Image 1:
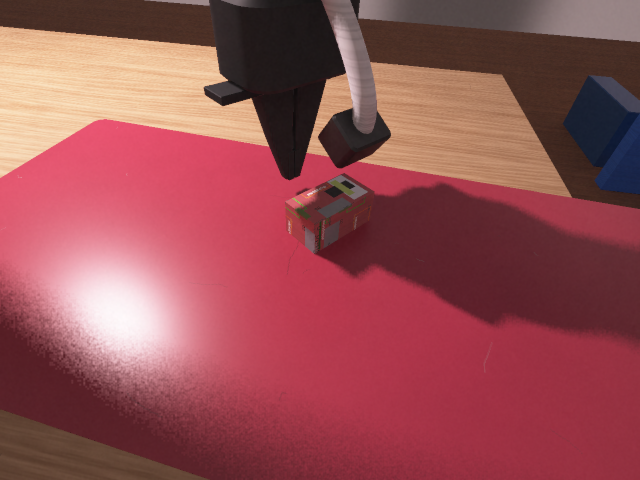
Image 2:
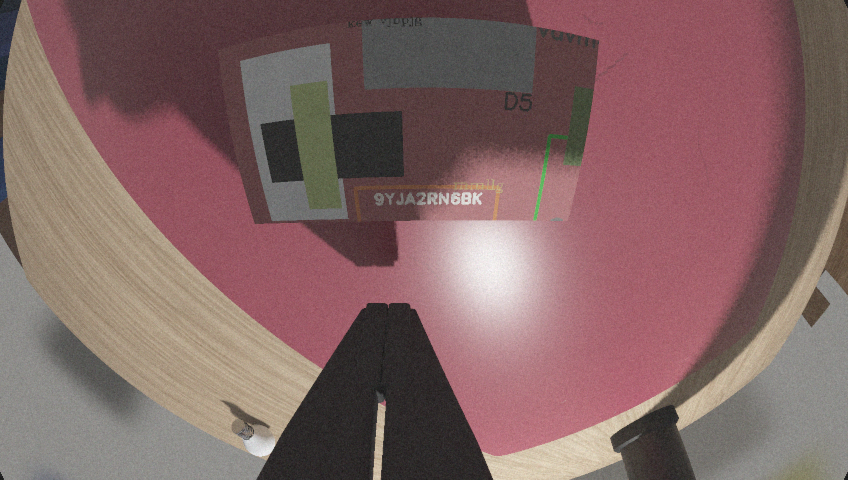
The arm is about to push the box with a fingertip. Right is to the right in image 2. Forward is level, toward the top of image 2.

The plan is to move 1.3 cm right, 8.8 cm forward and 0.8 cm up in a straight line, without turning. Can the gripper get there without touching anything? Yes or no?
No
